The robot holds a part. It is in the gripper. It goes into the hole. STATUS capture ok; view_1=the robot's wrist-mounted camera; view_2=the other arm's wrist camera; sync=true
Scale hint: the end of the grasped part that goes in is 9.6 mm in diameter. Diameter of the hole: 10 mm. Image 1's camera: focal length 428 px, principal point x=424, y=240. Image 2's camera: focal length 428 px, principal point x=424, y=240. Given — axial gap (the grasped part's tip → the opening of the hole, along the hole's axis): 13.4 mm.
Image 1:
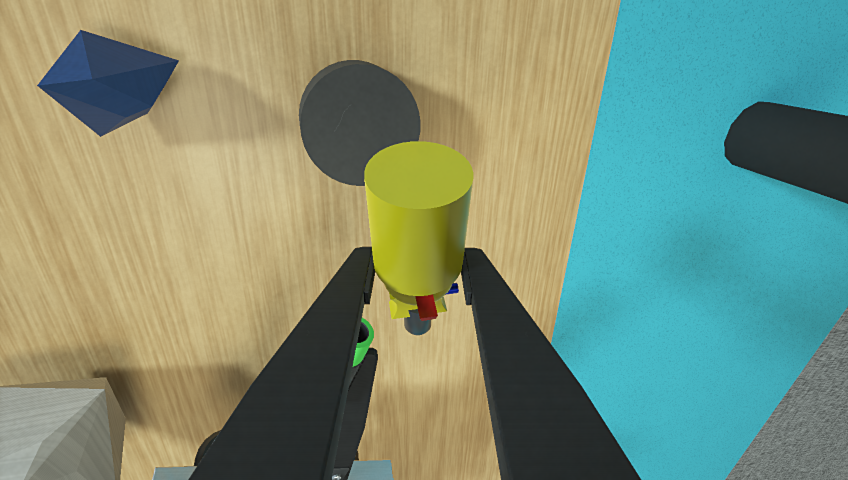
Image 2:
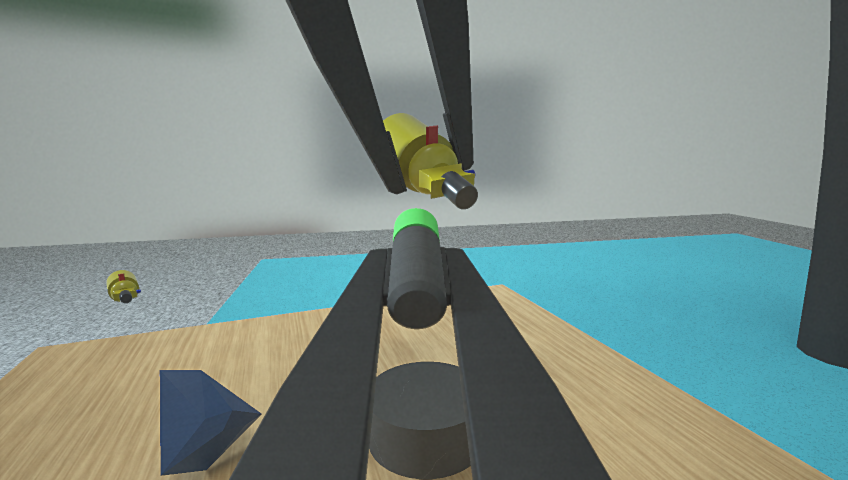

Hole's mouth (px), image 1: x=354, y=330
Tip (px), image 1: x=417, y=323
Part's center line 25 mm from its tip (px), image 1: x=418, y=279
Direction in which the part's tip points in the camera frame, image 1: [-0.01, 0.69, 0.73]
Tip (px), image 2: x=466, y=197
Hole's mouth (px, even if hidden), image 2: x=416, y=228
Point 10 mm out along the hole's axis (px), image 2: x=416, y=216
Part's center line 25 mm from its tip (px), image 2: x=436, y=172
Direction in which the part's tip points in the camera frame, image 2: [0.41, 0.49, -0.77]
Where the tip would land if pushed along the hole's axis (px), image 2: x=471, y=213
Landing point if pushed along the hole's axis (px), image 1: x=403, y=346

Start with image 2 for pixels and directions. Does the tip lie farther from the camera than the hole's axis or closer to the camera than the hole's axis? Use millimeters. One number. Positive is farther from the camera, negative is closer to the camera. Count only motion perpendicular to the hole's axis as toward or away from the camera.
-2.5

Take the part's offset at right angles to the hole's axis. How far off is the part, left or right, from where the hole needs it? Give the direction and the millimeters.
18.8 mm right

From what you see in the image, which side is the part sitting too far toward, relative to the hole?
The right

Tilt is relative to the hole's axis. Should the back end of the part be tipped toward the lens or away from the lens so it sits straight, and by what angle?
Away from the lens, 9°

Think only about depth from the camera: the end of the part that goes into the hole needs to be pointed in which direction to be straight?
Toward the camera

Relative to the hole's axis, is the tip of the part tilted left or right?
Right

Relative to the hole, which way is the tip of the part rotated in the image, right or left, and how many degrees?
Right, 22 degrees

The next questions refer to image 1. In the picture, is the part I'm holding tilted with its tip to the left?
No
